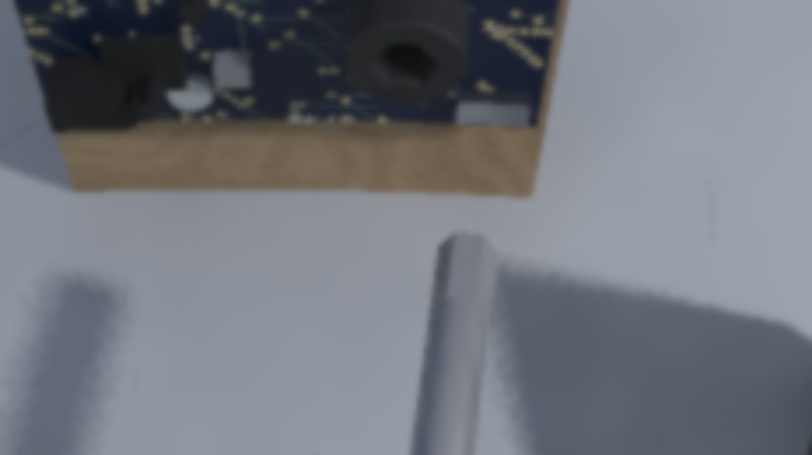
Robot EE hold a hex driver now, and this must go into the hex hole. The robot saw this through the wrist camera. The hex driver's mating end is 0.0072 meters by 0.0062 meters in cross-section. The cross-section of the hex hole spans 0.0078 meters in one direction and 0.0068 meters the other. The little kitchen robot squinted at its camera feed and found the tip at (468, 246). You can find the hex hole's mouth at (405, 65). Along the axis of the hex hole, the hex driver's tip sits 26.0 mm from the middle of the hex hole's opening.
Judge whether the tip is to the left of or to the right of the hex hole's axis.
right
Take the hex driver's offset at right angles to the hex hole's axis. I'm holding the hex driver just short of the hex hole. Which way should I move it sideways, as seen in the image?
Left.
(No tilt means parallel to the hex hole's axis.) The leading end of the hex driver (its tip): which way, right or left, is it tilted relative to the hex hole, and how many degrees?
Right, 6°
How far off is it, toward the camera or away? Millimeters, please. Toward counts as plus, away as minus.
-4 mm
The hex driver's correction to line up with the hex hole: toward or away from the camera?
Toward
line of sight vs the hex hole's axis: 47°
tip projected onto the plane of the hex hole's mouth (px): (465, 88)
